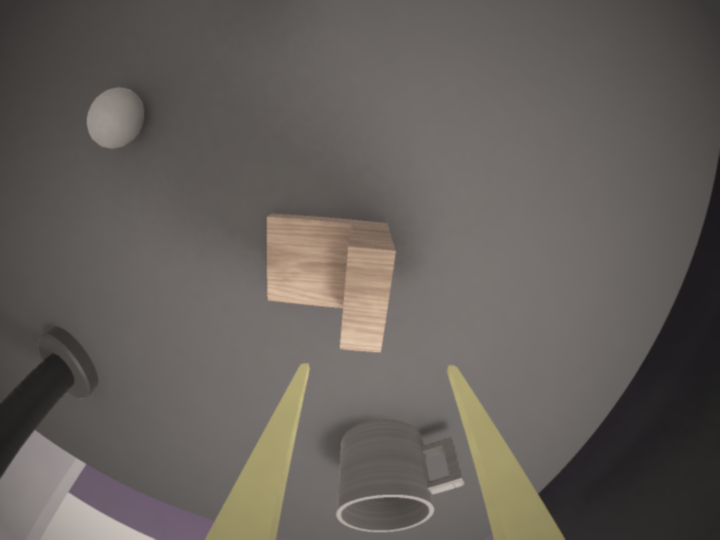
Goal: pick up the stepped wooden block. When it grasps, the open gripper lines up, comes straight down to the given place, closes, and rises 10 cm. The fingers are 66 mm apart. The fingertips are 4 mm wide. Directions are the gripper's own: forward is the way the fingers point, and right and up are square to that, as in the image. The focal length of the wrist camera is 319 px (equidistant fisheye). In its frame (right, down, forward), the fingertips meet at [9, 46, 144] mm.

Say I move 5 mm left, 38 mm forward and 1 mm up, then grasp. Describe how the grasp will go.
It's held firmly, and lifts cleanly.

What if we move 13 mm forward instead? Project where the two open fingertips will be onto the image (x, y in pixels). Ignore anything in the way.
[312, 350] and [442, 352]

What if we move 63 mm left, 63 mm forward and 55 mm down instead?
[244, 364] and [330, 371]

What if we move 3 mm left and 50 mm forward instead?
[316, 314] and [425, 316]

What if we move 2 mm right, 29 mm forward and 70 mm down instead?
[324, 419] and [422, 420]

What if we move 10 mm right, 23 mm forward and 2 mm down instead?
[334, 343] and [456, 344]

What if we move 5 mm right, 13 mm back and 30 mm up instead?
[311, 328] and [477, 330]

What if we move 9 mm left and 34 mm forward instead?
[301, 327] and [418, 330]

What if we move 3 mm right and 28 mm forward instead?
[321, 334] and [441, 336]
